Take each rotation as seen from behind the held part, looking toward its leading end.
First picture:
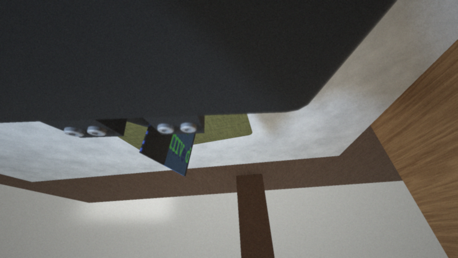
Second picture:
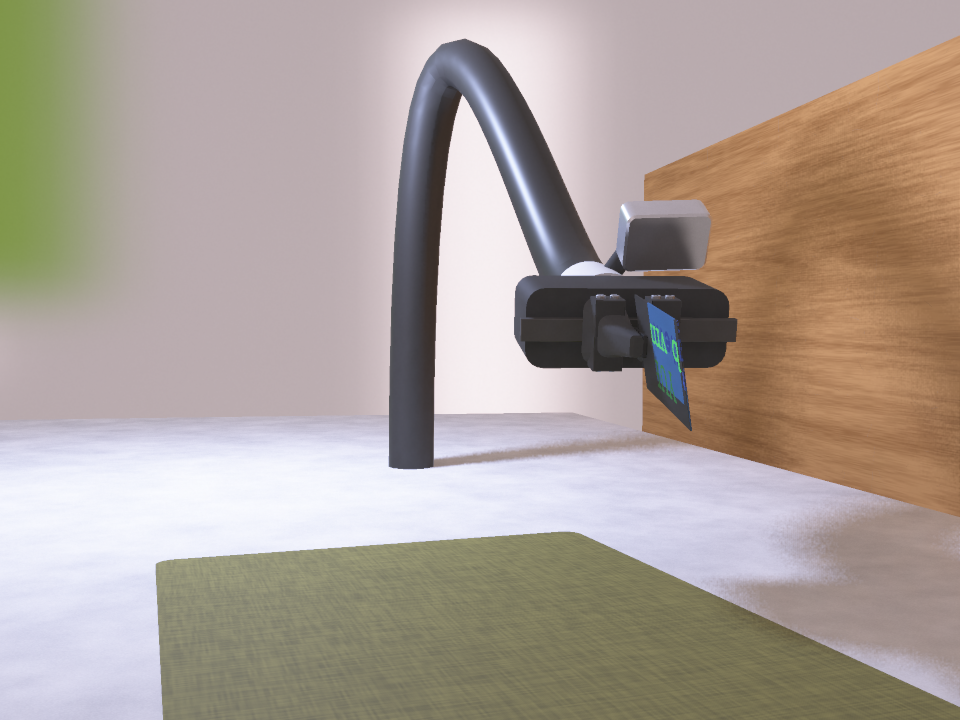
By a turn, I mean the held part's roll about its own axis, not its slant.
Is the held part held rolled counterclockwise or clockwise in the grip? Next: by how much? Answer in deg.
Clockwise, 11 degrees
